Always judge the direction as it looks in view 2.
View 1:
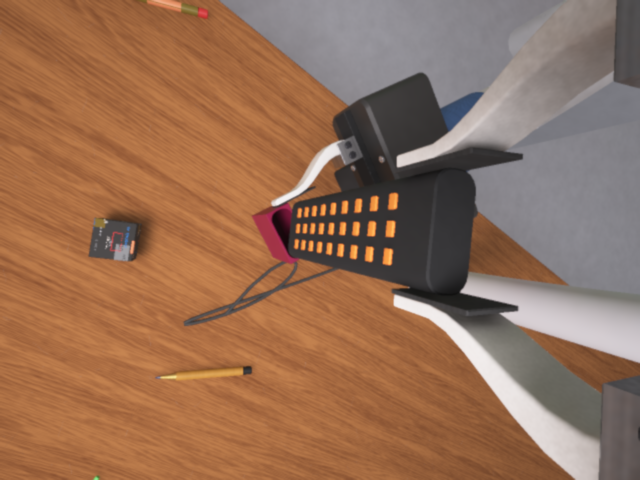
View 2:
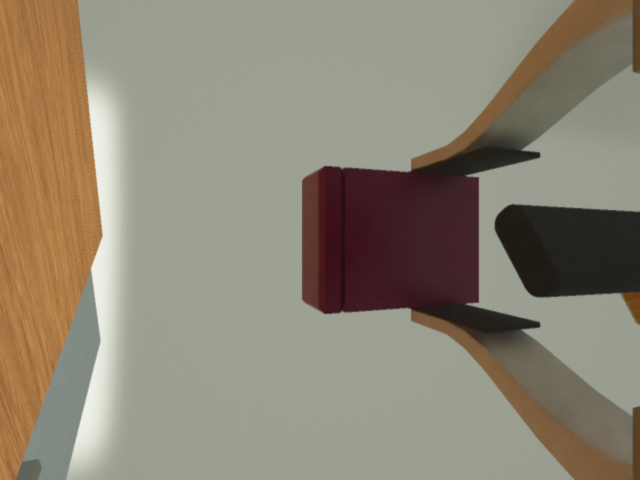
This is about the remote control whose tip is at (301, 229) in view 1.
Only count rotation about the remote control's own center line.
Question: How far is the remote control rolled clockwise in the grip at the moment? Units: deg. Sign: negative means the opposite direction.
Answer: -5
